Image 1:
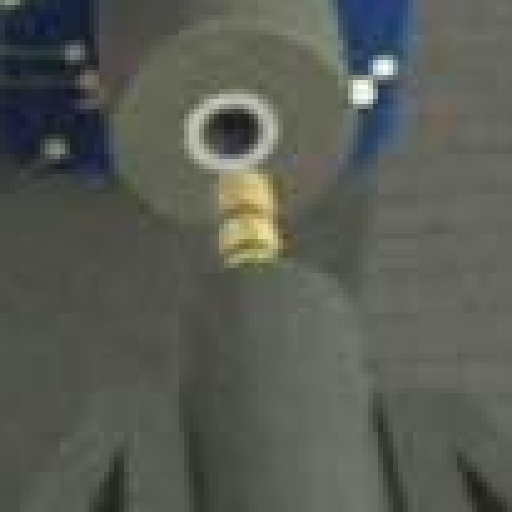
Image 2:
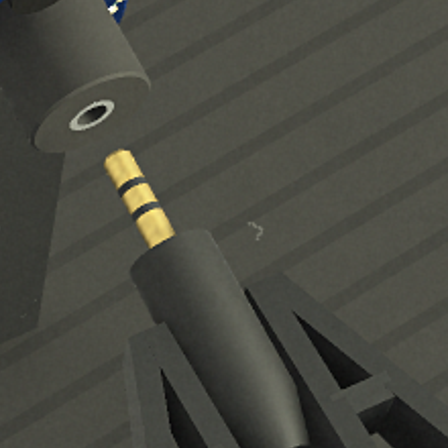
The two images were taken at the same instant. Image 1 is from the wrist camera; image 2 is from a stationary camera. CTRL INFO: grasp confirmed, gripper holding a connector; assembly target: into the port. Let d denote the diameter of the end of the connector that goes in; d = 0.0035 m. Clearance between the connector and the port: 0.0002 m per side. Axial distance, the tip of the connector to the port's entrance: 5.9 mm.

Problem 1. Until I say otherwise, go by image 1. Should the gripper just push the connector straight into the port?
Yes. It's lined up and straight, so guide it straight in.
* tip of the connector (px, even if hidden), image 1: [239, 187]
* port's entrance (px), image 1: [231, 132]
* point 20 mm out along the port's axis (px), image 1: [261, 333]
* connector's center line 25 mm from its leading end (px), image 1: [277, 465]
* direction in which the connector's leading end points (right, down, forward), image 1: [0.01, -0.68, 0.74]
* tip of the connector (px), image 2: [114, 155]
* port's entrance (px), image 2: [91, 115]
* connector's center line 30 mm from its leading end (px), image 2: [235, 373]
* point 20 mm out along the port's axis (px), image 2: [171, 255]
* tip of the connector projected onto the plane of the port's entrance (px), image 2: [91, 115]
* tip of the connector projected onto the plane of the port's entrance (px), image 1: [231, 132]
